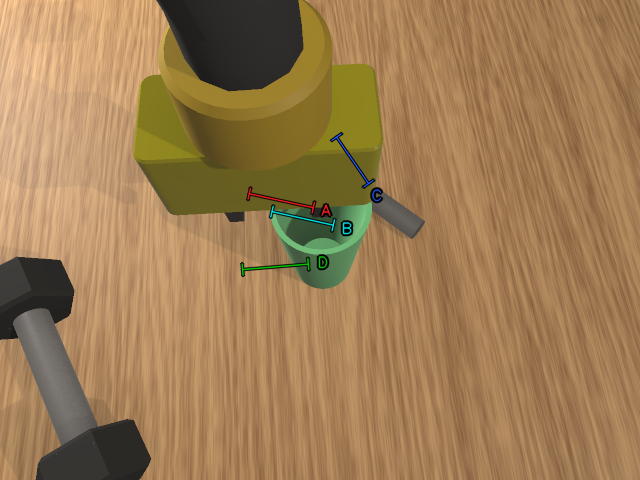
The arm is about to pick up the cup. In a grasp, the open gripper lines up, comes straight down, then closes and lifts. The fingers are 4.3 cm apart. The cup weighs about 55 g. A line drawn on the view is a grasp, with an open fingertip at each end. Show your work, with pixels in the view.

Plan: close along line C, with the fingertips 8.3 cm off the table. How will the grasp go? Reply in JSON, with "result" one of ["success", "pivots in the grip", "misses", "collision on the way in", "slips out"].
Open fingertips: (336, 137) and (368, 183)
Way in: clear.
Between the pads: nothing. They close 0.3 cm to the side of it.
Answer: {"result": "misses"}
